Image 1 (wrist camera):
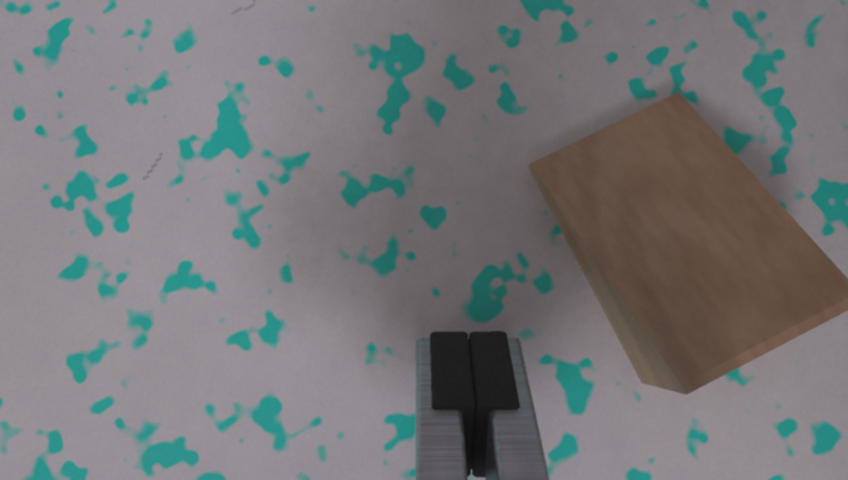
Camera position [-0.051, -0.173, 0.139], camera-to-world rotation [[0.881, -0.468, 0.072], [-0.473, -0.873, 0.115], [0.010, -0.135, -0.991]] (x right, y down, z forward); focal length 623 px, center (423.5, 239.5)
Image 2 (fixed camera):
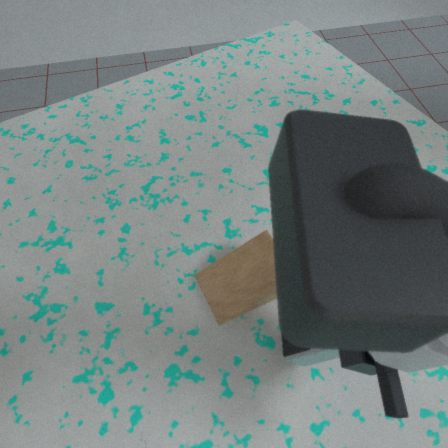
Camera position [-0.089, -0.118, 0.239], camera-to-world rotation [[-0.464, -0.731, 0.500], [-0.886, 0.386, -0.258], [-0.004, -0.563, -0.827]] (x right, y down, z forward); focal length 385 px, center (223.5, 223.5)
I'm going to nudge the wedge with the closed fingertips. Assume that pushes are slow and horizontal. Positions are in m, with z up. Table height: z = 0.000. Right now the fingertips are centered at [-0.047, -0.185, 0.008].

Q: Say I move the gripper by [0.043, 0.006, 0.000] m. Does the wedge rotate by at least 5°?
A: Yes.

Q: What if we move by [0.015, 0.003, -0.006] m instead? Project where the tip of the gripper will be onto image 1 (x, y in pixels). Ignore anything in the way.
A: [515, 320]
